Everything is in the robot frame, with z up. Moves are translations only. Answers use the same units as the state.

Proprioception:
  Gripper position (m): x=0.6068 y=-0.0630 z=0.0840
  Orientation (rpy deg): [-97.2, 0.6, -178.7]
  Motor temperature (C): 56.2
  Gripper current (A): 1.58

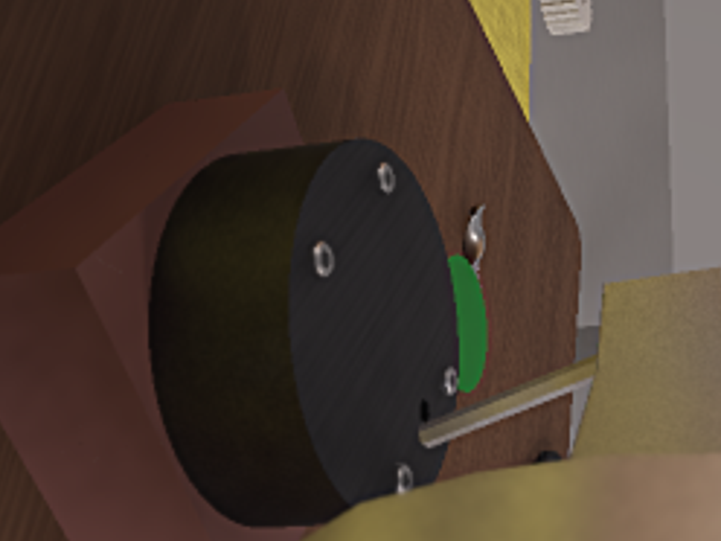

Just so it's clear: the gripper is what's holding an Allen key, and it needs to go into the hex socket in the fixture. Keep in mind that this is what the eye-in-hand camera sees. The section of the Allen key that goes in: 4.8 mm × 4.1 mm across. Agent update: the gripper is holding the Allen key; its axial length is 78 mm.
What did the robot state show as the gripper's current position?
x=0.6068 y=-0.0630 z=0.0840
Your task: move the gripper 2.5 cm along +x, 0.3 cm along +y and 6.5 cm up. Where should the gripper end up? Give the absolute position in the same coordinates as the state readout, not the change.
x=0.6318 y=-0.0600 z=0.1490
